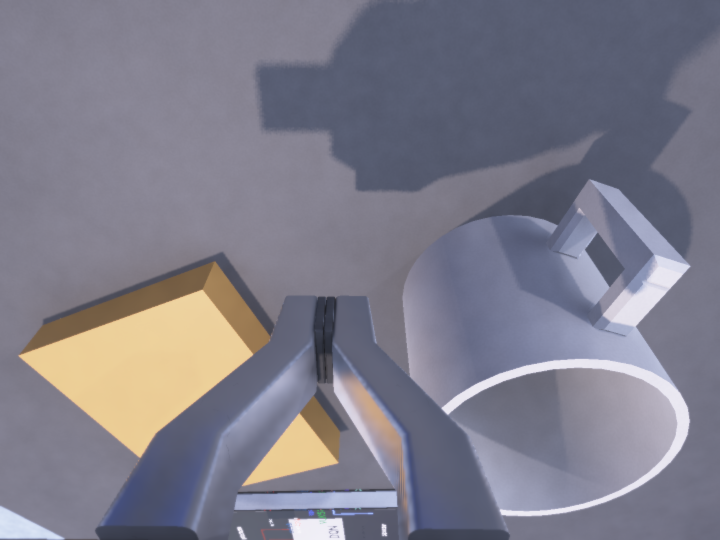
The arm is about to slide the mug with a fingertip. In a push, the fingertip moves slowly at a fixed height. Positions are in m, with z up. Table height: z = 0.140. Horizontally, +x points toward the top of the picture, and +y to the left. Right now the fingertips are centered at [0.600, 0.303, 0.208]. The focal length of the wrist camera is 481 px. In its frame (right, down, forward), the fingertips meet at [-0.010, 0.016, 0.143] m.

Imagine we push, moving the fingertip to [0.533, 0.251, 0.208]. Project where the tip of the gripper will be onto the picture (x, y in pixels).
[472, 454]

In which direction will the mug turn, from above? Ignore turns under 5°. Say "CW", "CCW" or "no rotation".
CCW
